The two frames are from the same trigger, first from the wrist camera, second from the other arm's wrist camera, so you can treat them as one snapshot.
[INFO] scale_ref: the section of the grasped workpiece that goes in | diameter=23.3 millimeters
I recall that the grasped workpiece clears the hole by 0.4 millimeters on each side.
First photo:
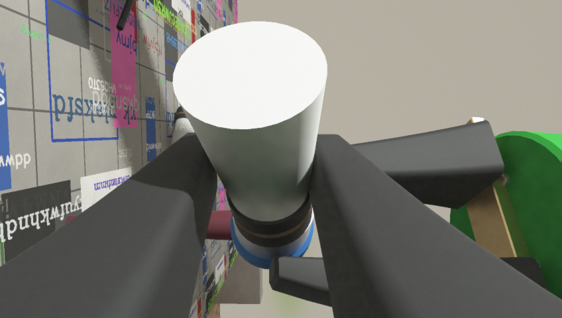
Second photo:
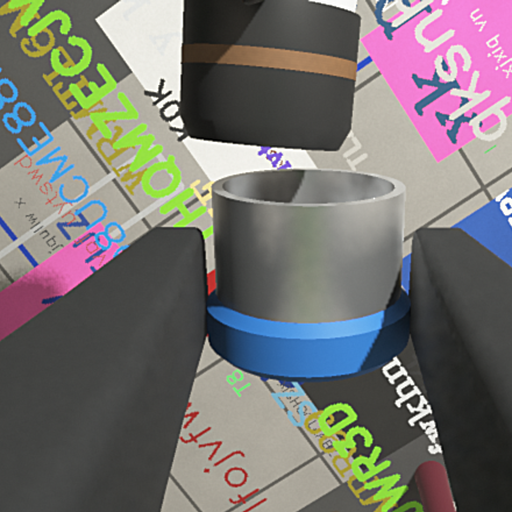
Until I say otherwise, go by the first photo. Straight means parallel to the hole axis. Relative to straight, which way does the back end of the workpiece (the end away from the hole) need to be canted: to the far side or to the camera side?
Camera side
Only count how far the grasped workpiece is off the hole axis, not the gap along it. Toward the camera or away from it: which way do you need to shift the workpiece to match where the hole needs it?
Away
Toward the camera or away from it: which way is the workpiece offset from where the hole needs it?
Toward
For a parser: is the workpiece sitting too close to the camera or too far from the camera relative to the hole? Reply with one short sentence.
It is too close to the camera.
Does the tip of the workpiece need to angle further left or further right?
Further left
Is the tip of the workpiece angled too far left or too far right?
Too far right
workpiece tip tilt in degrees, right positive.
6
